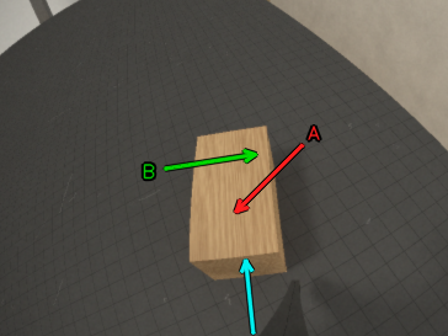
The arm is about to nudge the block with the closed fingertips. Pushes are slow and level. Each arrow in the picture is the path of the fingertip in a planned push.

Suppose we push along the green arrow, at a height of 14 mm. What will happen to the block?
It slides, and turns clockwise by about 35° (seen from above).

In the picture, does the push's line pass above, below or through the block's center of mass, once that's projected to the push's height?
Above it

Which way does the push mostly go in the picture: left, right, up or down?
right

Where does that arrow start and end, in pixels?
From (165, 168) to (255, 154)
